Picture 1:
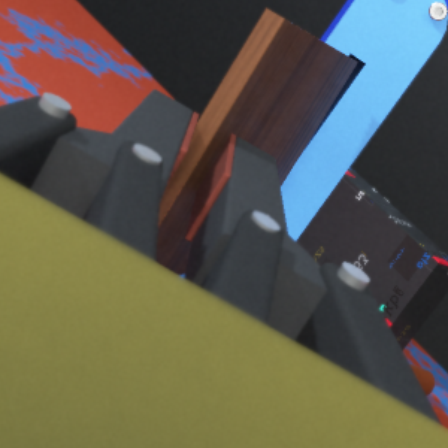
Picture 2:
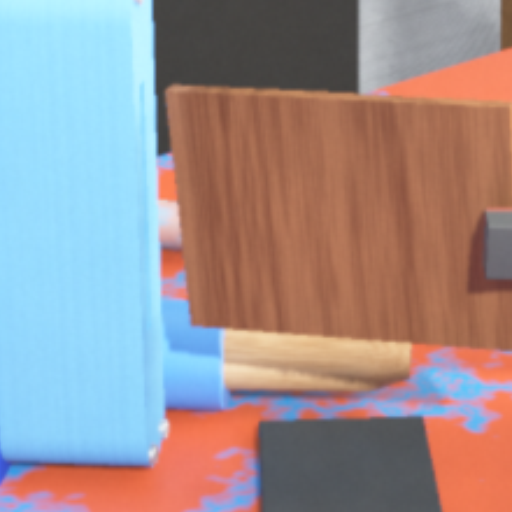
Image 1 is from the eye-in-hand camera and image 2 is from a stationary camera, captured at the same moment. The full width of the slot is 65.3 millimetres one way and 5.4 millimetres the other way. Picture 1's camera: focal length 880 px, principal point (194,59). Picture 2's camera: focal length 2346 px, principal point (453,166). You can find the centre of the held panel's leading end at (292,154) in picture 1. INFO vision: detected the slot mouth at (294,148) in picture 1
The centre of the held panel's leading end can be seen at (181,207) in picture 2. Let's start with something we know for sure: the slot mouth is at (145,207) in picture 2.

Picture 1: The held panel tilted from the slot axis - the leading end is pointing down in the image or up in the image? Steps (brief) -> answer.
Leading end at (292,154)
50 mm back along its center line: (243,155)
If it were straight, that would be at (278,193)
The difference has a component of 35.9 px up in the image
At about 4.25 px/mm, that's 35.9 / 4.25 = 8.4 mm
Its rear end leans asin(8.4 / 50) = 10° that way, so its leading end points down in the image
Final answer: Down
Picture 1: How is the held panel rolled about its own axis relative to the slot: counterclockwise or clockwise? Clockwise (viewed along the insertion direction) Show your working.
Across its leading end, its midline runs from (234,247) to (351,58)
Matched to the slot, that would run from (229,243) to (357,62)
So it's rolled about 4° counterclockwise
Final answer: Counterclockwise
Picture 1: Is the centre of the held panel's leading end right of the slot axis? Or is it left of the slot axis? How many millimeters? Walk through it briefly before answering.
Leading end at (292,154), slot at (294,148)
Gap along the axis ≈ 8.9 mm
Pushed straight in, it lands at (294,148)
Its miss has a component of 0.2 px right
Scale that way ≈ 3.39 px/mm
Offset = 0.2 / 3.39 = 0.1 mm
Final answer: Right, 0.1 mm
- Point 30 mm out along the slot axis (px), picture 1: (287,169)
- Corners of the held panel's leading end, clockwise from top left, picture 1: (345,54), (358,62), (240,251), (228,243)
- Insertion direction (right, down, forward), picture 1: [0.17, -0.08, 0.98]
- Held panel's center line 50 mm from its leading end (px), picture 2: (368,219)
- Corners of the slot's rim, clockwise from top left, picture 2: (143,79), (151,323), (147,331), (139,86)
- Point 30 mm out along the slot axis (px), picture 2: (264,210)
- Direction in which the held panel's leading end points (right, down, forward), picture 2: [-0.96, -0.05, 0.28]
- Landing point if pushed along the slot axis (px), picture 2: (145,206)
